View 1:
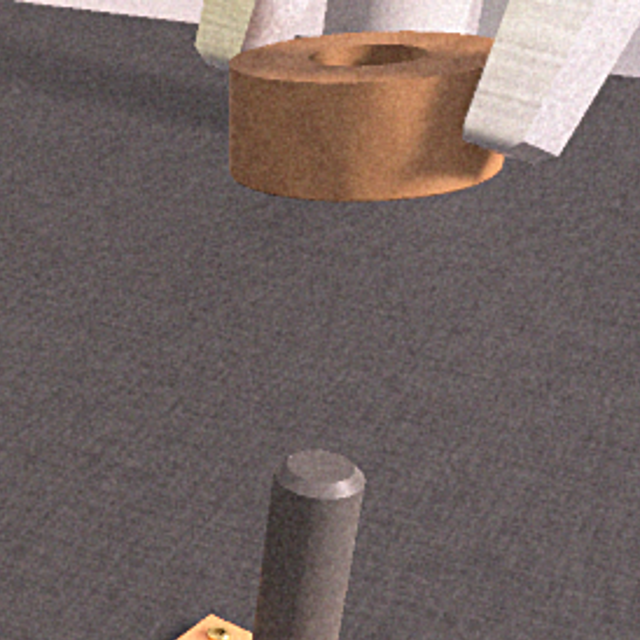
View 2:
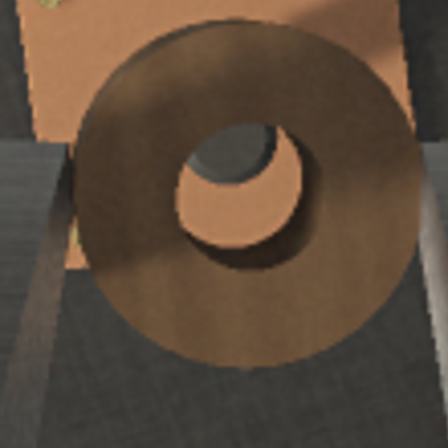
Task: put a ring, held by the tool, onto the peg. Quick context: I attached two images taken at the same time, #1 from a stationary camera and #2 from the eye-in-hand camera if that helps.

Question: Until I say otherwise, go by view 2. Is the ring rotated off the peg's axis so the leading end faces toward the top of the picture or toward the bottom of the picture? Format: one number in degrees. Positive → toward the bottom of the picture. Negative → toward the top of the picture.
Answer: 1
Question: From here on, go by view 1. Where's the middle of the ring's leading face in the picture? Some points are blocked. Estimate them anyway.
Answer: [362, 166]
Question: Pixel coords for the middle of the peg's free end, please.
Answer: [320, 465]
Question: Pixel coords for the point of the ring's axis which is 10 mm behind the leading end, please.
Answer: [366, 83]
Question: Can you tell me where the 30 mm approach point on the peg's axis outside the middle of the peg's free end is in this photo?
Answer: [350, 266]
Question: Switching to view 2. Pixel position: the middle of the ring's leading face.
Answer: [233, 179]
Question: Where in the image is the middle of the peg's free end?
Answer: [228, 138]
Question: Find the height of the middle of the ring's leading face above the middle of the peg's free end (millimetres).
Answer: 44 mm
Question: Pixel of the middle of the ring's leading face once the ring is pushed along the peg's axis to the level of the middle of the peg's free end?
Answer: [224, 127]
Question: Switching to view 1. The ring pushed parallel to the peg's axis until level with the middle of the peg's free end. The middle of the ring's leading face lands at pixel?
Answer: [317, 470]
